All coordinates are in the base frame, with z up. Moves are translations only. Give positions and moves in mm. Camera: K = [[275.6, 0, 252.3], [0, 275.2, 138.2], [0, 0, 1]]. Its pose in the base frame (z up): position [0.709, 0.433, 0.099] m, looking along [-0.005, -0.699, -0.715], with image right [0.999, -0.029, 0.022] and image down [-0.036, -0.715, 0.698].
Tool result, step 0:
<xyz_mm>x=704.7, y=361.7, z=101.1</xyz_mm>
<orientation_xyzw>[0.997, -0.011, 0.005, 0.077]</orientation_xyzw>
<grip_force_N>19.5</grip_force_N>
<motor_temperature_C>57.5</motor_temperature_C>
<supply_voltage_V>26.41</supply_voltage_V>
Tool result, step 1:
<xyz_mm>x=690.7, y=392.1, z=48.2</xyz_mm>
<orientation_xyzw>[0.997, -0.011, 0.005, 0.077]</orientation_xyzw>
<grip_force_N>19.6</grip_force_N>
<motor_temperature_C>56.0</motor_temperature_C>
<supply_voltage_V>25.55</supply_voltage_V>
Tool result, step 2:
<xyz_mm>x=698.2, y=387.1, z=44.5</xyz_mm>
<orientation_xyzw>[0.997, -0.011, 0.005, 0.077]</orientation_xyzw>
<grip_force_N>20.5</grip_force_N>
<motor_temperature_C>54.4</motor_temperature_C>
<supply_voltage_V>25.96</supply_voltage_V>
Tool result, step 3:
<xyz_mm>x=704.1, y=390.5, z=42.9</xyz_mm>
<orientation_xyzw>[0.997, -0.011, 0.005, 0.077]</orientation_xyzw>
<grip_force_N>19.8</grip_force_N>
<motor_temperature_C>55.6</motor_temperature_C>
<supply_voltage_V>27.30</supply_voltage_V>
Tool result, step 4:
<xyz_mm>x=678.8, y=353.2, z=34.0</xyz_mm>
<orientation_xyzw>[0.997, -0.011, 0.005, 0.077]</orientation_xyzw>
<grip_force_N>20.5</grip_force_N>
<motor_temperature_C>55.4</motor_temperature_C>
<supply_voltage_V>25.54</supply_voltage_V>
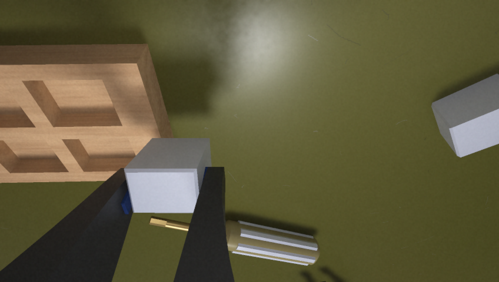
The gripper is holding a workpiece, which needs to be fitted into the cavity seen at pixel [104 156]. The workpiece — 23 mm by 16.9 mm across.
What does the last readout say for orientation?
[0.997, -0.011, 0.005, 0.077]
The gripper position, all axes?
x=678.8, y=353.2, z=34.0
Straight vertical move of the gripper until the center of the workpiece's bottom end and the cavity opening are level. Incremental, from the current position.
x=0.0, y=0.0, z=-7.5
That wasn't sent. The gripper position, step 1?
x=690.7, y=392.1, z=48.2
